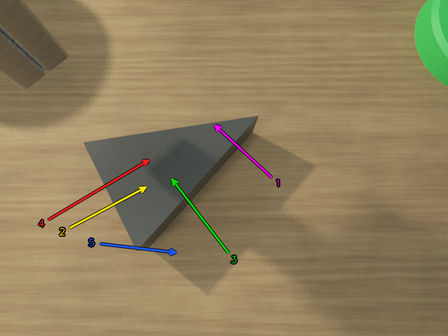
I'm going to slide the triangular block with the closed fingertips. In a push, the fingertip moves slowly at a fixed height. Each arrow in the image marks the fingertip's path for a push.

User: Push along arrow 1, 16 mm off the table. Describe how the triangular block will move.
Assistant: It slides, and turns counterclockwise by about 25° (seen from above).
